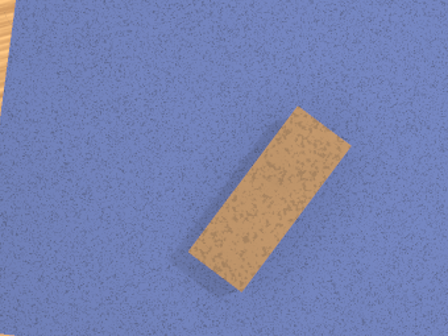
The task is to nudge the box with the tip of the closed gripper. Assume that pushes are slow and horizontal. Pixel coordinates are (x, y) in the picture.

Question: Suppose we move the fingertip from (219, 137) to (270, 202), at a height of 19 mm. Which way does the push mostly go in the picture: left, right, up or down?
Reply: down

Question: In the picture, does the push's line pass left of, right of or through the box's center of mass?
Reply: Through it

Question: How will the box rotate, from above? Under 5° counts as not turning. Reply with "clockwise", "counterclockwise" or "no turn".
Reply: no turn
